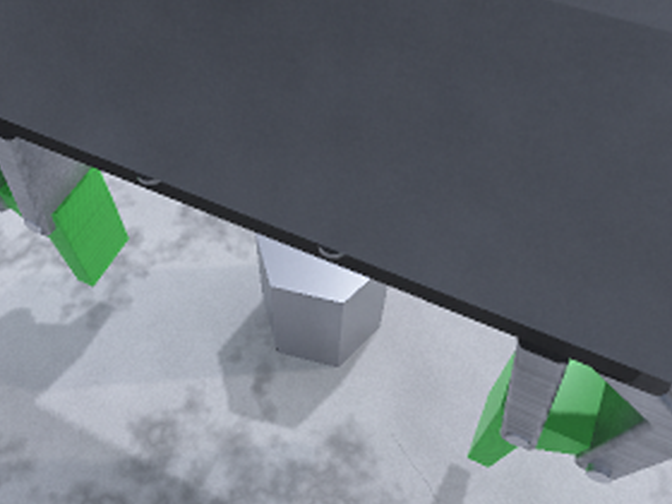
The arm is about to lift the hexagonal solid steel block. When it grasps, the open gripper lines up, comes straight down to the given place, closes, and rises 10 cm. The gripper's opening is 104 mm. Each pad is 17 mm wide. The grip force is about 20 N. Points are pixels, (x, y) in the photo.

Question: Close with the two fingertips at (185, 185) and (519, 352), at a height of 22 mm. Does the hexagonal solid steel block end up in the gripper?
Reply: Yes
